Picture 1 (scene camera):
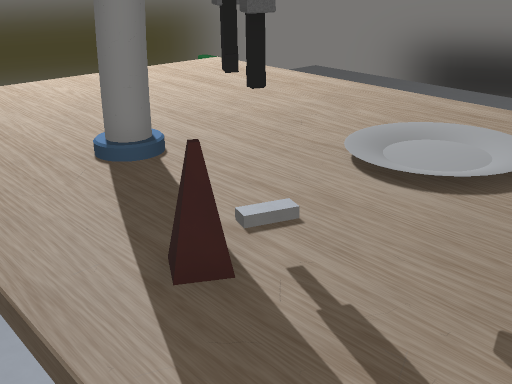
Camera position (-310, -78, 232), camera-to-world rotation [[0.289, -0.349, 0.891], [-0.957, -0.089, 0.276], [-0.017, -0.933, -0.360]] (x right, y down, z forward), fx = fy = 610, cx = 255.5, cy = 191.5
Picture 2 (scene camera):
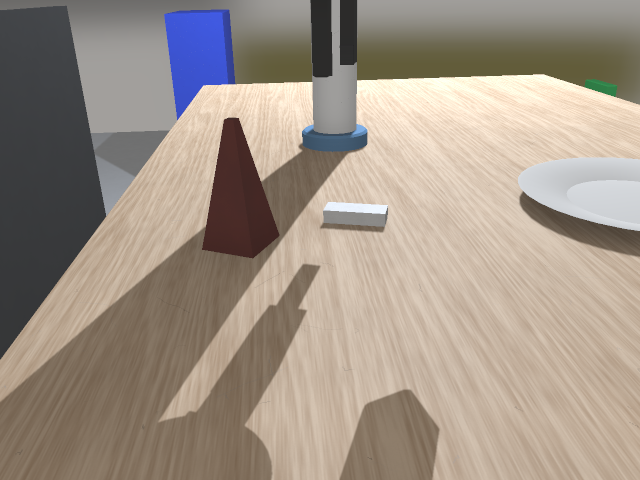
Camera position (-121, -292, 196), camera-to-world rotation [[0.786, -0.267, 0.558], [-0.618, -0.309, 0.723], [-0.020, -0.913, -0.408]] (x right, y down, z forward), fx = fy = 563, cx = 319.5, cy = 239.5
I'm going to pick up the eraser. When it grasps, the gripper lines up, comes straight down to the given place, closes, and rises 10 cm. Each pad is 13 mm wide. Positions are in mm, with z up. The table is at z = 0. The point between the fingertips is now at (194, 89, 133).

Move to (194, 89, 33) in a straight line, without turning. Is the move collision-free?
Yes
